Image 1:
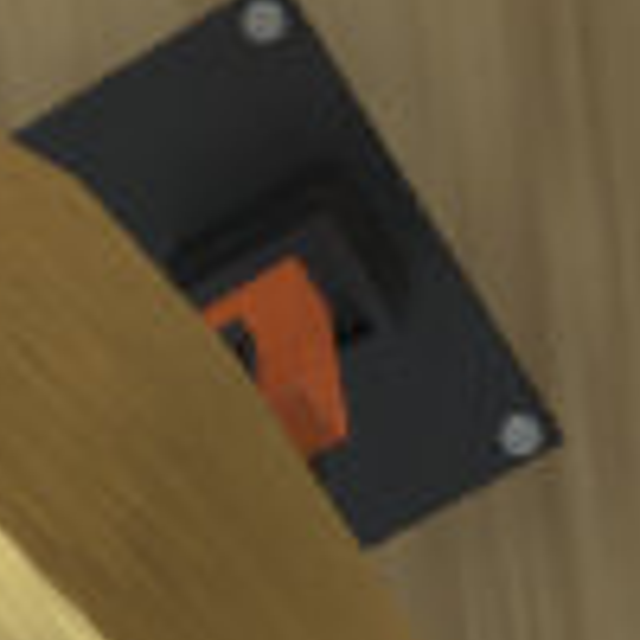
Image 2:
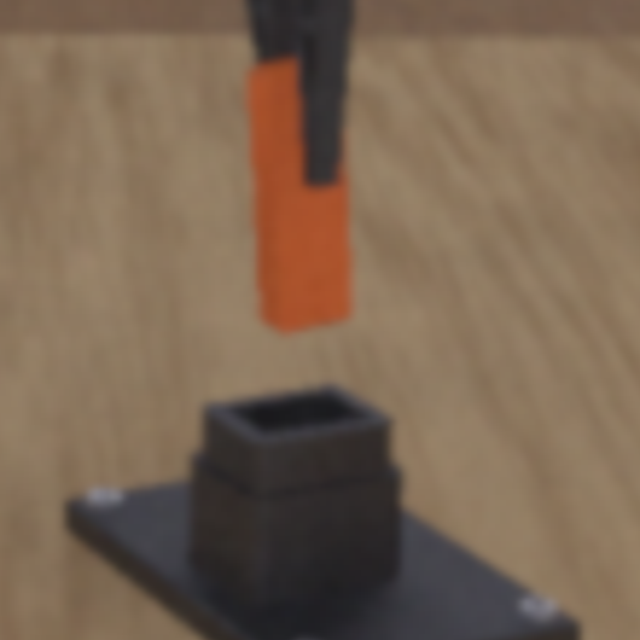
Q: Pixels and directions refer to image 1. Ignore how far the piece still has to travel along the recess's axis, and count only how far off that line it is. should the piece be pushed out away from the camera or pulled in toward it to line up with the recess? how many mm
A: pushed out away from the camera, 7.7 mm

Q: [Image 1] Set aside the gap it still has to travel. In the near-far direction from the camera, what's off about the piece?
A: It's too near the camera.

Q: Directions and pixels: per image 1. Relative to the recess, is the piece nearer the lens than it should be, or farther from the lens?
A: Nearer

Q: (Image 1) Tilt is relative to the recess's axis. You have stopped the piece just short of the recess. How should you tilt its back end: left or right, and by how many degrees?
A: Left, 4°

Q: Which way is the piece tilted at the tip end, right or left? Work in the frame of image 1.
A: Left

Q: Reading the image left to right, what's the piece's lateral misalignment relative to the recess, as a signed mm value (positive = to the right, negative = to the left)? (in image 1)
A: -2.8 mm
